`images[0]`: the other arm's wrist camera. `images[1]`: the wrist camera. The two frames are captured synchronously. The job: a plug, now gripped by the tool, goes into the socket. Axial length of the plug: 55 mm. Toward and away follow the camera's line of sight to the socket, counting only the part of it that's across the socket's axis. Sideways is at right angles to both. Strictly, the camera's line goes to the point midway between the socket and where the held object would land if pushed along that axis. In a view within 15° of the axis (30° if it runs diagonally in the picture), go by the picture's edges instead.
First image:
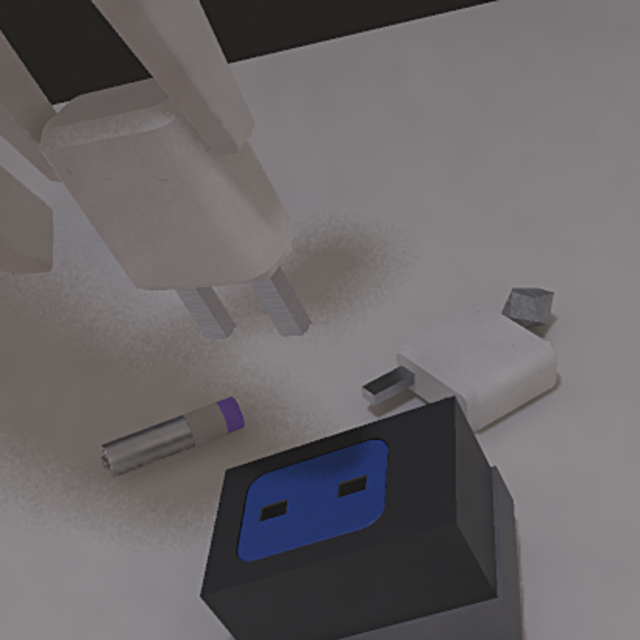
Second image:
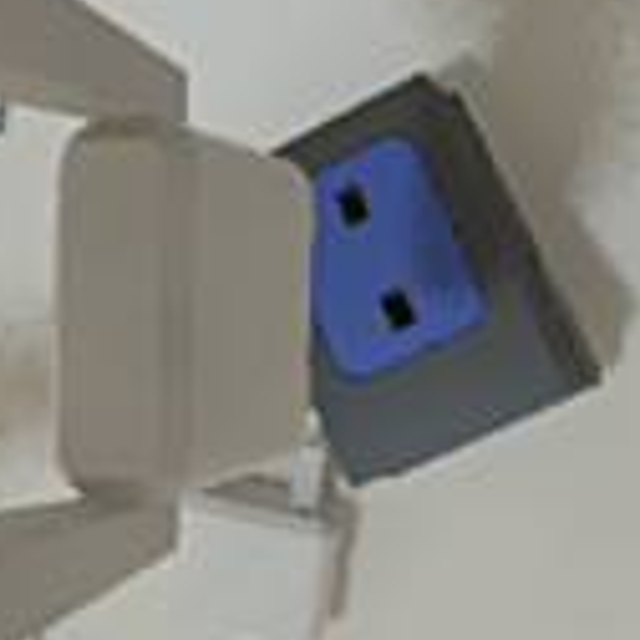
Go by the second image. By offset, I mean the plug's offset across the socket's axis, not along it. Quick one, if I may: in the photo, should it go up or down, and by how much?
Up, 10 mm
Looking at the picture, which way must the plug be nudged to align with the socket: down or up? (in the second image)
Up
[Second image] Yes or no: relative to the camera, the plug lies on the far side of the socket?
No
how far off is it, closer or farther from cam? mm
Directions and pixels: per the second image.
closer, 6 mm
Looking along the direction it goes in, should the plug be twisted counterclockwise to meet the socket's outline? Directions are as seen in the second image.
Yes.
